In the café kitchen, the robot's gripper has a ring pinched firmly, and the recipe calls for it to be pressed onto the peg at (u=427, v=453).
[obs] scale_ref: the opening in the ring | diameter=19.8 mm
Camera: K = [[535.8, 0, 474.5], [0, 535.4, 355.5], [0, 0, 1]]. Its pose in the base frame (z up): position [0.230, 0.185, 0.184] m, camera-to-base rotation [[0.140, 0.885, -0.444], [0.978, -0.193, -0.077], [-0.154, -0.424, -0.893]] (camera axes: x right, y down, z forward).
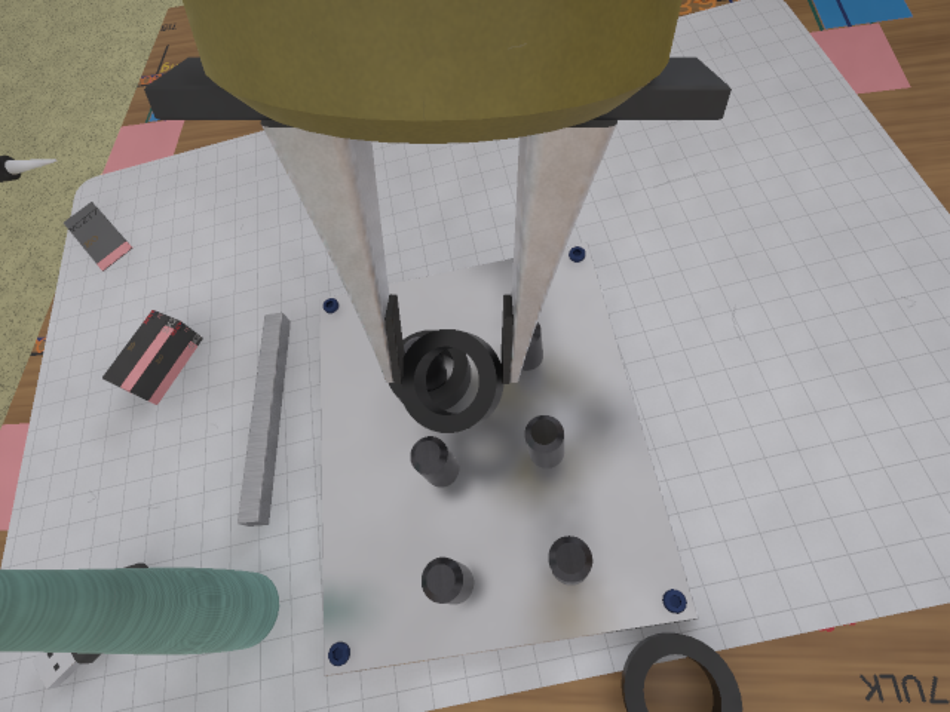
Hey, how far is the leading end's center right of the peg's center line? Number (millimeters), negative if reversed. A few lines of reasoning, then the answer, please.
Leading end at (456, 380), peg at (427, 453)
Gap along the axis ≈ 10.0 mm
Pushed straight on, it lands at (461, 392)
Its miss has a component of 33.0 px right
Scale that way ≈ 3.13 px/mm
Offset = 33.0 / 3.13 = 10.5 mm
Answer: +10.5
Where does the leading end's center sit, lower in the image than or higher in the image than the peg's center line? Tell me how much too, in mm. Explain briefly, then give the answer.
Leading end at (456, 380), peg at (427, 453)
Gap along the axis ≈ 10.0 mm
Pushed straight on, it lands at (461, 392)
Its miss has a component of 59.2 px up in the image
Scale that way ≈ 3.05 px/mm
Offset = 59.2 / 3.05 = 19.4 mm
Answer: Higher, 19.4 mm
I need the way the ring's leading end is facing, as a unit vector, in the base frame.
[-0.36, 0.20, -0.91]
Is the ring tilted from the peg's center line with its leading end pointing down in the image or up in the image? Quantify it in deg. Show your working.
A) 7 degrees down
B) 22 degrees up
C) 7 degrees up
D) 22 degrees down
Leading end at (456, 380)
10 mm back along its center line: (444, 380)
If it were straight, that would be at (449, 367)
The difference has a component of 12.3 px down in the image
At about 3.21 px/mm, that's 12.3 / 3.21 = 3.8 mm
Its top leans asin(3.8 / 10) = 22° that way, so its leading end points up in the image
Answer: B
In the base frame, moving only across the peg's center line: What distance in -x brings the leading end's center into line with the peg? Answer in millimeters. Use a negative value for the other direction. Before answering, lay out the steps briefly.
Move right ≈ -10.5 mm, along [0.14, 0.99, 0.00]
Move down in the image ≈ 19.4 mm, along [0.99, -0.14, 0.00]
x: -10.5 × 0.14 + 19.4 × 0.99 = 17.7 mm
Answer: -17.7
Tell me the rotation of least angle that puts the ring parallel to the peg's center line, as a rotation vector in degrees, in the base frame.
[-12, -21, 0]
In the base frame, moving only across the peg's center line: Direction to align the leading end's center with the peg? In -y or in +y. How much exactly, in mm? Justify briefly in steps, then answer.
Move right ≈ -10.5 mm, along [0.14, 0.99, 0.00]
Move down in the image ≈ 19.4 mm, along [0.99, -0.14, 0.00]
y: -10.5 × 0.99 + 19.4 × -0.14 = -13.1 mm
Answer: -y, 13.1 mm
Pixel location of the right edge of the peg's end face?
(440, 452)
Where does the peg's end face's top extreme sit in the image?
(428, 440)
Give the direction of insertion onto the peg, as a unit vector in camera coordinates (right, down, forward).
[0.15, 0.42, 0.89]
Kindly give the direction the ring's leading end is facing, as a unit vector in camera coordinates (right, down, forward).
[0.28, 0.03, 0.96]
